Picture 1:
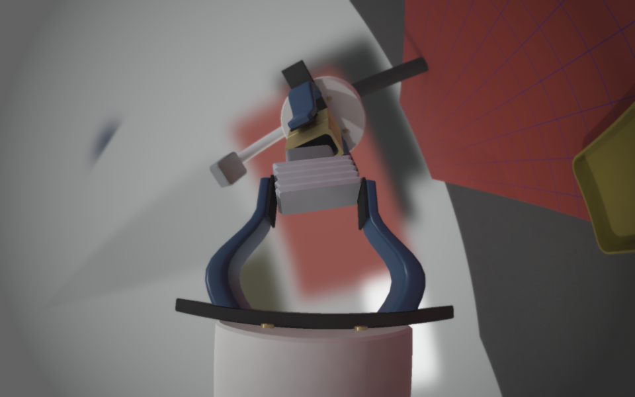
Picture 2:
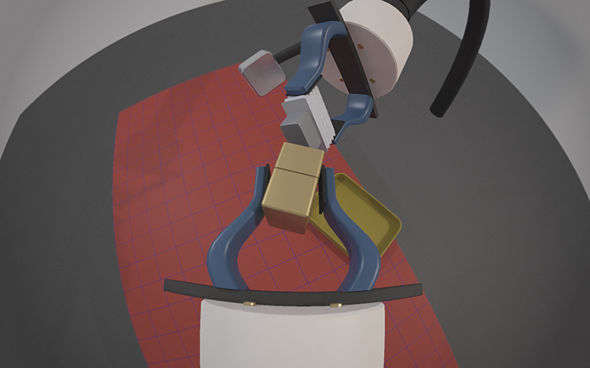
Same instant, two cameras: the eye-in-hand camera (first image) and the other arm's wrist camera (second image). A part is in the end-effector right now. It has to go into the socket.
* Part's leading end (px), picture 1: [308, 156]
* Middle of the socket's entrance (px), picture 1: [314, 151]
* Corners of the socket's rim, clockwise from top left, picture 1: [287, 150], [328, 132], [340, 153], [301, 169]
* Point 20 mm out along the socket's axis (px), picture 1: [313, 170]
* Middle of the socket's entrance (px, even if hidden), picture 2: [302, 163]
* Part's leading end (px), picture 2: [296, 141]
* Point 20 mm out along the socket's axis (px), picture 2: [310, 137]
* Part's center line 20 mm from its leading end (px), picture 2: [308, 123]
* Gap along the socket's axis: 14.7 mm
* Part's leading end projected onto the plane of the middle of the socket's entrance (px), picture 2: [290, 161]
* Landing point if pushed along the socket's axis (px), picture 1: [309, 143]
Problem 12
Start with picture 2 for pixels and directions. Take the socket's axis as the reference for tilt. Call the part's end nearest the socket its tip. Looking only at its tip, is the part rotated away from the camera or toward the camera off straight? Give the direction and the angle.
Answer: Toward the camera, 8°
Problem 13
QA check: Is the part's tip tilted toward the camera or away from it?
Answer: The tip is tilted 8° toward the camera.
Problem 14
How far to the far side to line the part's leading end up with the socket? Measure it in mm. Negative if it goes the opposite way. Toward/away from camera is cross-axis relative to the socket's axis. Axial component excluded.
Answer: -1.3
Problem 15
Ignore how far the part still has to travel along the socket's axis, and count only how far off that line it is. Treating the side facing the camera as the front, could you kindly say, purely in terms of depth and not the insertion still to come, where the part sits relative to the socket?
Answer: Behind it
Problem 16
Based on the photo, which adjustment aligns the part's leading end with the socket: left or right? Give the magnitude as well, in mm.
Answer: 7.1 mm right
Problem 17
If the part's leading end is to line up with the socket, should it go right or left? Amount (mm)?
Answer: 7.1 mm right
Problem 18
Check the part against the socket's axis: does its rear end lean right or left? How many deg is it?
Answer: 10° right
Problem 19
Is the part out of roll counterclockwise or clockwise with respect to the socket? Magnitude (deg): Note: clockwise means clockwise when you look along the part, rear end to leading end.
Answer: 29° clockwise
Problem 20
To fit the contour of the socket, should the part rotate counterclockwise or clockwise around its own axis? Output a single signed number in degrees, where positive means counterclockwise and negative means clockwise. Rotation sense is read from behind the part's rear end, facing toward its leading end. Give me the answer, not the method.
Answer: +29
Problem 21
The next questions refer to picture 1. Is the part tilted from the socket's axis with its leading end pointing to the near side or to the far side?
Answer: Near side
